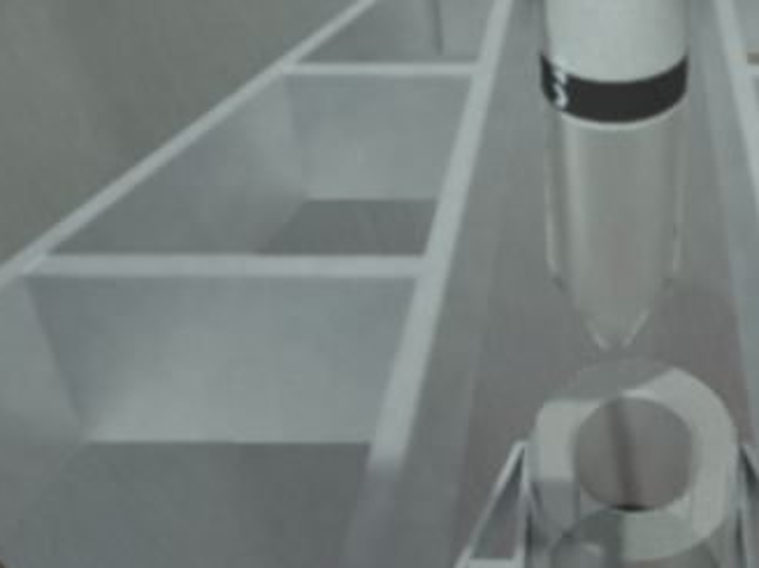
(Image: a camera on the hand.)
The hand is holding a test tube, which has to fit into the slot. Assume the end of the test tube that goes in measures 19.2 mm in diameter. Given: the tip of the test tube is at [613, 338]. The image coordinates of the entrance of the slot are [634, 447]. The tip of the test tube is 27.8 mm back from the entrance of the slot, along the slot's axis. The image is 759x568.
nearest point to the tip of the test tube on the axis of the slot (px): [636, 331]
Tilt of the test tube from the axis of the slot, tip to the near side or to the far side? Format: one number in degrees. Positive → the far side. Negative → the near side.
0
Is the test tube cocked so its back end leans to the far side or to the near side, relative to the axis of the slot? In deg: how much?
0°
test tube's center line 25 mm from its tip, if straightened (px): [613, 214]
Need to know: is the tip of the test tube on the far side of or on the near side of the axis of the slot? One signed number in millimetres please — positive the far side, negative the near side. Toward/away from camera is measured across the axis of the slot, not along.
-1.5
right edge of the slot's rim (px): [696, 448]
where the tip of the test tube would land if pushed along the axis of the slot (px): [613, 455]
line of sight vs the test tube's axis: 41°
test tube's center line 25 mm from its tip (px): [613, 214]
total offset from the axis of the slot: 3.9 mm
